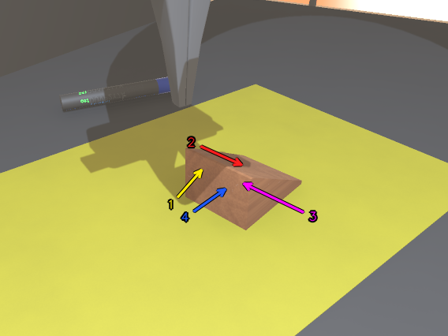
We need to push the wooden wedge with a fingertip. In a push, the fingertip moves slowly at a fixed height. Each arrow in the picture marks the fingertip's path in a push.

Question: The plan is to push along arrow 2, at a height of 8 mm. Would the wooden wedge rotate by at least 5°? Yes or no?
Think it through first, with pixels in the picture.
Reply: The push goes from (201, 146) to (241, 164).
In the picture, it goes mostly right.
The center of mass is at (237, 180). Projected to the push's height, it's at (236, 187).
The push's line passes above the center of mass.
Pushing right, above the center of mass, turns it clockwise.
Answer: Yes
